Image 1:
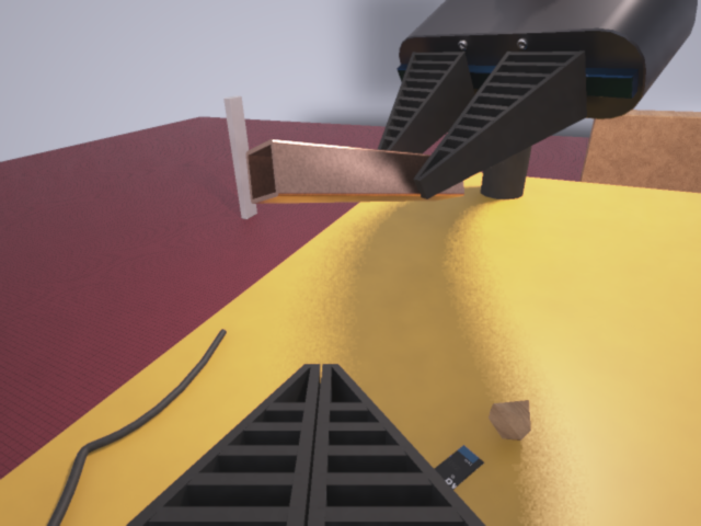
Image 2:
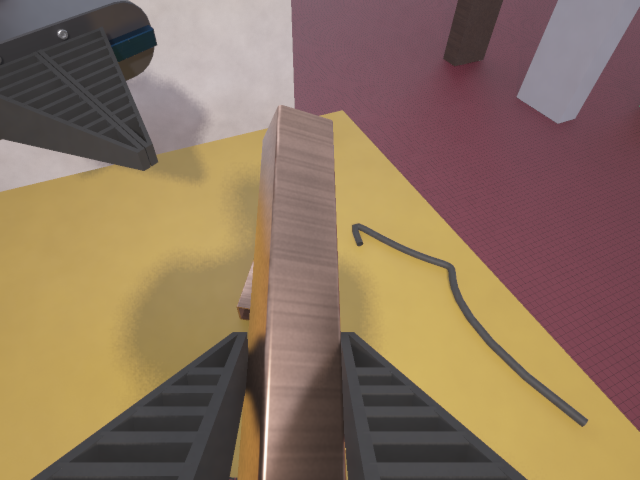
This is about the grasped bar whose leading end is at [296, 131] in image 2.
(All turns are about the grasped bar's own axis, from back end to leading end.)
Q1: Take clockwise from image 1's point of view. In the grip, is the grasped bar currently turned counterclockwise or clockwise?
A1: Counterclockwise

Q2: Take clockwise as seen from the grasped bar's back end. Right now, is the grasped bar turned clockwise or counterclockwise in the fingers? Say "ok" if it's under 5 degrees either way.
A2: Clockwise

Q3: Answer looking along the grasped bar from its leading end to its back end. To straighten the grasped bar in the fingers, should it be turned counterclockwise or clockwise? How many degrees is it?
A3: 22 degrees clockwise
